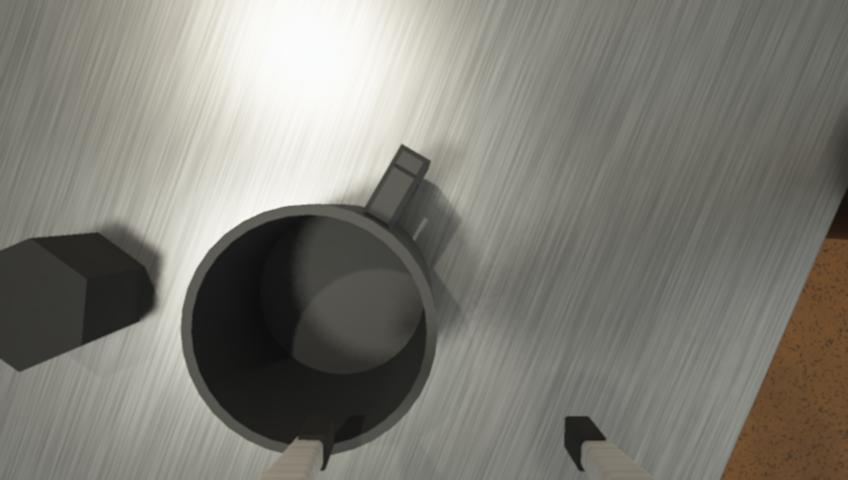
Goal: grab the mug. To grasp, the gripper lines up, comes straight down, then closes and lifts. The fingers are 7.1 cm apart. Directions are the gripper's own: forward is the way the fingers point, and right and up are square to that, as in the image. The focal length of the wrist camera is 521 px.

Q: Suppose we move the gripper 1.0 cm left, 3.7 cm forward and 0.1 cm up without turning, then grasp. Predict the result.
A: It's held firmly, and lifts cleanly.

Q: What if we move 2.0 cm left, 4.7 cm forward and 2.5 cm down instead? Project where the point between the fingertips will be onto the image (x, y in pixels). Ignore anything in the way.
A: [390, 440]

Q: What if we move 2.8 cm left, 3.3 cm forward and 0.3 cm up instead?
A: [368, 383]
